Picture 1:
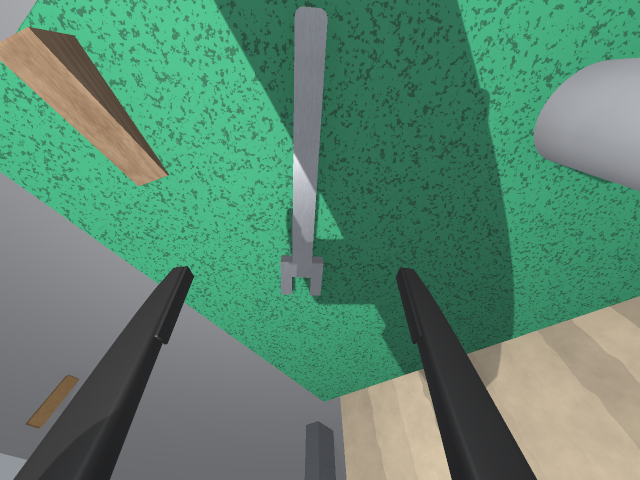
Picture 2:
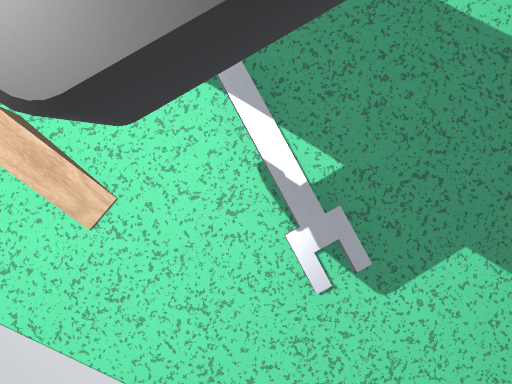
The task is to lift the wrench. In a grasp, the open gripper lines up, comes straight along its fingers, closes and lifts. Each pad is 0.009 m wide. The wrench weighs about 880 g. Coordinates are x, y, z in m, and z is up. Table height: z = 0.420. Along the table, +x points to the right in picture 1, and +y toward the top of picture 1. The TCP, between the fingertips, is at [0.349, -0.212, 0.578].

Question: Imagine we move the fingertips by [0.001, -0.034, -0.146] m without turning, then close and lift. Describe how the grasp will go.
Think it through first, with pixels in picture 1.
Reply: Open fingertips: [258, 206] and [354, 207]
Their height above the table: 0.012 m
Way in: clear.
The fingers overlap it by 0.004 m from their tips.
Width at the pads: 0.024 m
Once gripped, the pads press on it head-on.
Weight: about 880 g
Center of mass: [304, 204]
The pads can hold that.
Answer: It's held firmly, and lifts cleanly.

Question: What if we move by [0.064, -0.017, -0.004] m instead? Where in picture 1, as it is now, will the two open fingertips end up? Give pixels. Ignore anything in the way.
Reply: [319, 287] and [502, 288]

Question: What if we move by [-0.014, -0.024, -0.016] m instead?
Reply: [190, 284] and [361, 285]
